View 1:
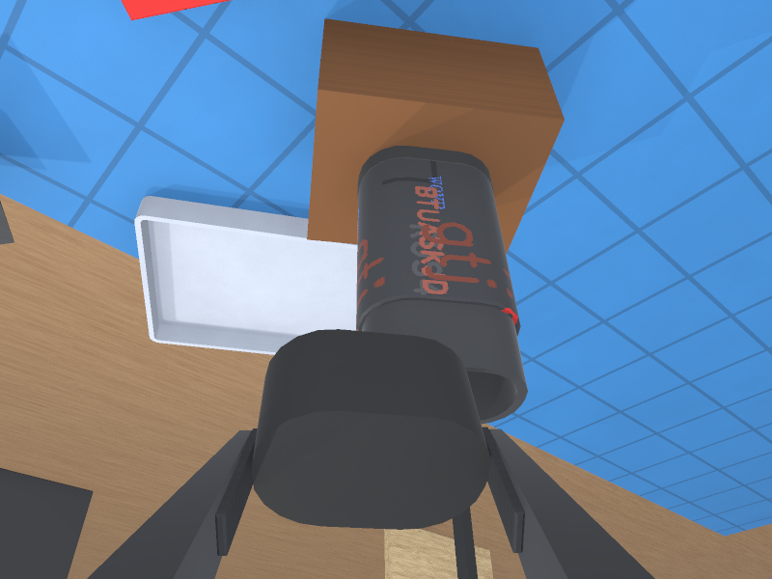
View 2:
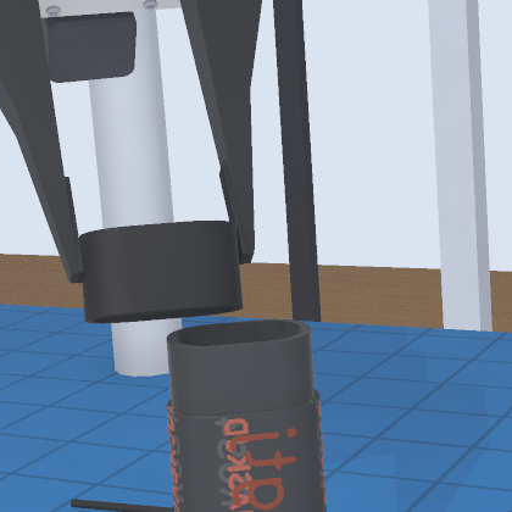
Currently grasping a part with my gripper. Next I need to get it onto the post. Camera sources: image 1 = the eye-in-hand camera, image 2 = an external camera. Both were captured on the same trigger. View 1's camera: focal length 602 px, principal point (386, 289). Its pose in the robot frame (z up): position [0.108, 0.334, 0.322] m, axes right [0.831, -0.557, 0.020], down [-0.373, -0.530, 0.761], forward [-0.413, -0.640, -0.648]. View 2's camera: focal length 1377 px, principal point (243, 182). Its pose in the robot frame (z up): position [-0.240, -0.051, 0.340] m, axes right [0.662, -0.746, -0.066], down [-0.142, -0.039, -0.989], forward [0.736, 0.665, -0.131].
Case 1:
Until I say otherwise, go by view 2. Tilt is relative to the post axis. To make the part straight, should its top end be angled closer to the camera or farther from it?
It should be angled closer to the camera.
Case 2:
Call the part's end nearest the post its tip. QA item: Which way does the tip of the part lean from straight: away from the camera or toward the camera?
The tip leans 17.1° toward the camera.
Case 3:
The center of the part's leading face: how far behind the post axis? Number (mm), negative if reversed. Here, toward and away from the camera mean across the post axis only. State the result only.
9
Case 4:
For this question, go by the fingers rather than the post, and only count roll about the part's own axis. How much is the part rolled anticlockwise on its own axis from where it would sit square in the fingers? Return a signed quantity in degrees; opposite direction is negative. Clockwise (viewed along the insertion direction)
-8.3
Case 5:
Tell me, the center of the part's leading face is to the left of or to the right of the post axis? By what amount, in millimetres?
Left, 21 mm
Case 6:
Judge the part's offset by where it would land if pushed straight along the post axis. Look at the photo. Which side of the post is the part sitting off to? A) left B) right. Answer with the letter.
A
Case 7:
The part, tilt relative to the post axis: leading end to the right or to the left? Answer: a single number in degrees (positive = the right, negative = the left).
0.7
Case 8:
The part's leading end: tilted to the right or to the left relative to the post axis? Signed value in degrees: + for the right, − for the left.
0.7
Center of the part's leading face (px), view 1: (367, 388)
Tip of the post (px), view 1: (443, 397)
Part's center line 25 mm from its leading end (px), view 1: (372, 475)
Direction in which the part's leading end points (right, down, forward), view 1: [-0.07, -0.54, 0.84]
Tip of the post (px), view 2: (238, 332)
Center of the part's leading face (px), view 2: (164, 315)
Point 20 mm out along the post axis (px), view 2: (234, 265)
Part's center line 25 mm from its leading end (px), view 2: (157, 231)
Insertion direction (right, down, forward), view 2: [0.07, 0.99, 0.13]
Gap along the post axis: 5 mm
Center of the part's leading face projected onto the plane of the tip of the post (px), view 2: (165, 331)
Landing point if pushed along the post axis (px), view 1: (367, 370)
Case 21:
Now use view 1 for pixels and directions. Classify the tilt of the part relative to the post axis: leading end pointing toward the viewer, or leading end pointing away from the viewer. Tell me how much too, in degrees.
Away, 16.7°
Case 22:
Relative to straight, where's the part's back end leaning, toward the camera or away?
It's leaning toward the camera.
